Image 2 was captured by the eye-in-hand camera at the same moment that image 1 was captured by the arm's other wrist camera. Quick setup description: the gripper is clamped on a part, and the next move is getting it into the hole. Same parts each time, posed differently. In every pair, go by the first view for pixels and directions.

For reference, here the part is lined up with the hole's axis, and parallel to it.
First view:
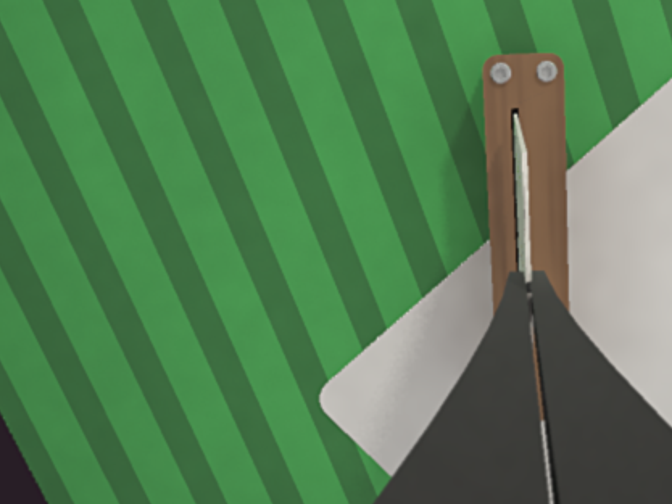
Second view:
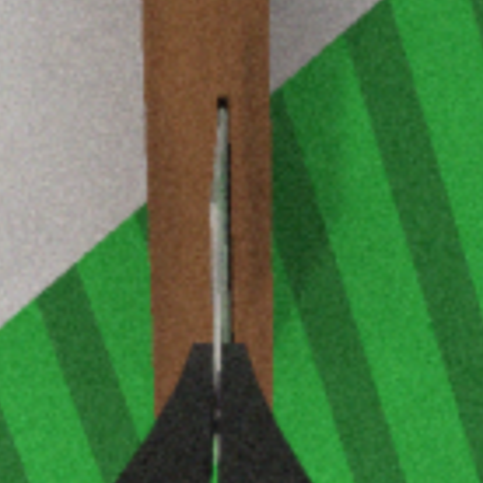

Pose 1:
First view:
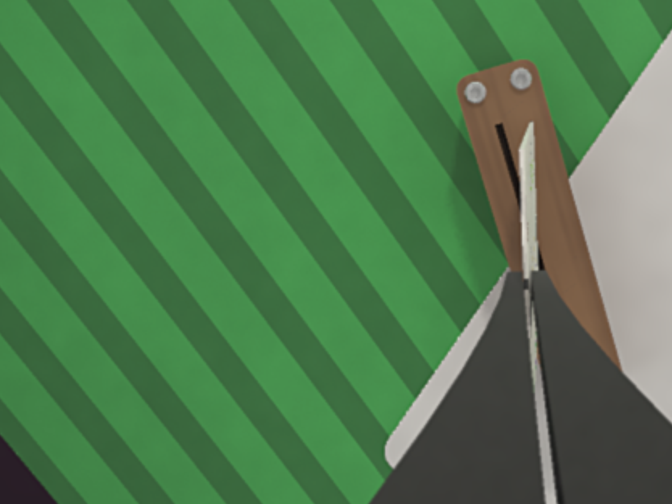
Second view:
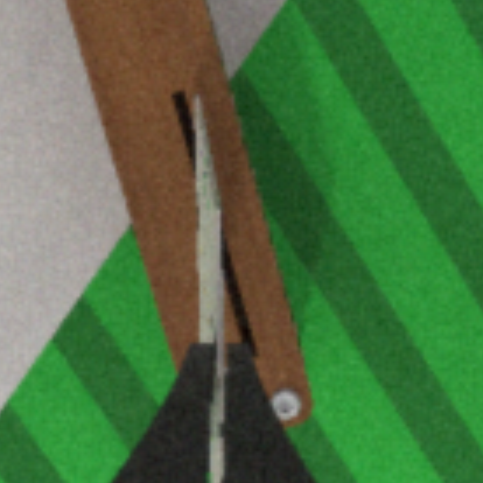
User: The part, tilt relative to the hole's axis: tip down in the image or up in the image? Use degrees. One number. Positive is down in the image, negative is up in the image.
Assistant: 1
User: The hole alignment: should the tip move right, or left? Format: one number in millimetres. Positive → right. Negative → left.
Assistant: -3.1
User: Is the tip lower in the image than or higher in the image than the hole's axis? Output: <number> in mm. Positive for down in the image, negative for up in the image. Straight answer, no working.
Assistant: -0.5
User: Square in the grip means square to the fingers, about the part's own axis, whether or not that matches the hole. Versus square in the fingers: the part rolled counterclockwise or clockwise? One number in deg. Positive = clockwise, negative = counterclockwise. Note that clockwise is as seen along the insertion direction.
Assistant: 0
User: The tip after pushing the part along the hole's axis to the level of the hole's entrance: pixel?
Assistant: (534, 209)
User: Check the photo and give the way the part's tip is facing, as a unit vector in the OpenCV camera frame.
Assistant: [0.06, -0.16, 0.99]

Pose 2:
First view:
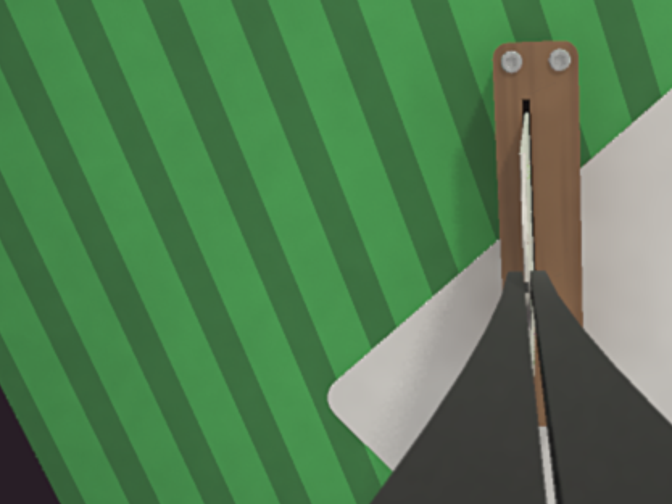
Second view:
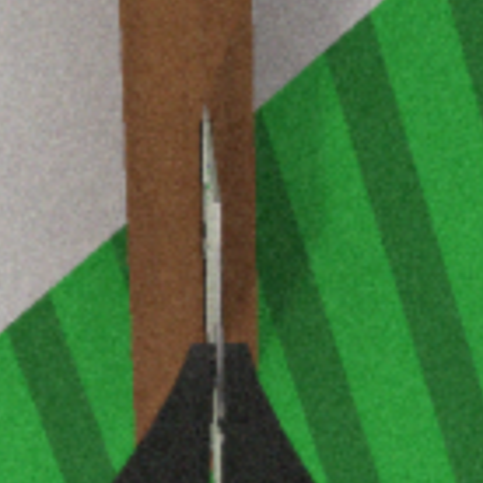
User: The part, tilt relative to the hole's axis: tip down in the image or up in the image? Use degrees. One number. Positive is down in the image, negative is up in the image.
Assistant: 0
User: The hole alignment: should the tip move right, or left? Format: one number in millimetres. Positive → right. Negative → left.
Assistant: -0.2
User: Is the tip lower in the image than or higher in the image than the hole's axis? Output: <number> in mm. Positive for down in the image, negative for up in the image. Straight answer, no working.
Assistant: 3.3
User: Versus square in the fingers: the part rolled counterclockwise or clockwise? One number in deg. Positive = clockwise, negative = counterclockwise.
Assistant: 0
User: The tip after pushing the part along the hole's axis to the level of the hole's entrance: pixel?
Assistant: (529, 201)
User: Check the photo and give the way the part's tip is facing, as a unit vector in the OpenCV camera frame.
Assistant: [0.04, -0.20, 0.98]

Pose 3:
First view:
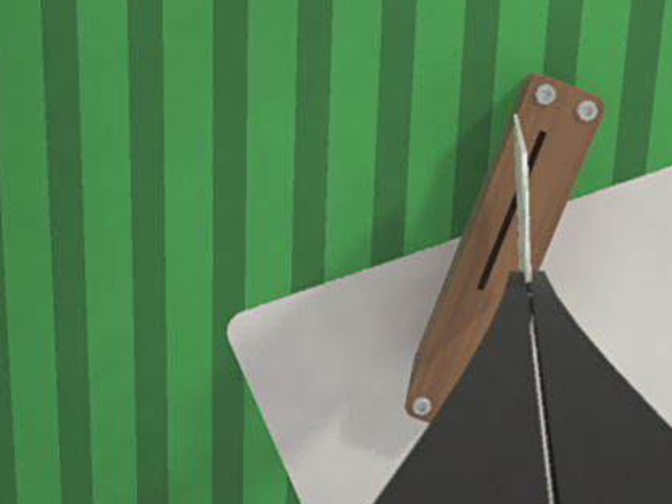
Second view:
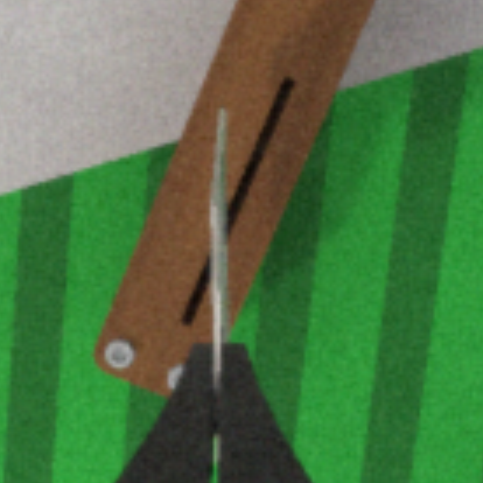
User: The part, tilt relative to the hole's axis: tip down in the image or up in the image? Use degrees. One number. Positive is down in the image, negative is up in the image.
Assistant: 0
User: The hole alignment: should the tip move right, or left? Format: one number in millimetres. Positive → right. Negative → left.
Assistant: -1.6
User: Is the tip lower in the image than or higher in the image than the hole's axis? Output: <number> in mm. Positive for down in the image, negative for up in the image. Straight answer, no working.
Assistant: -5.4
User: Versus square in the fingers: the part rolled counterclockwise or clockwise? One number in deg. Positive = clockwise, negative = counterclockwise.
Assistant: 0
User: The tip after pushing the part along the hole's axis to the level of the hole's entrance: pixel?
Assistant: (516, 195)
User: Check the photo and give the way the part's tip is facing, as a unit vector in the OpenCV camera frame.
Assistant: [0.00, -0.19, 0.98]
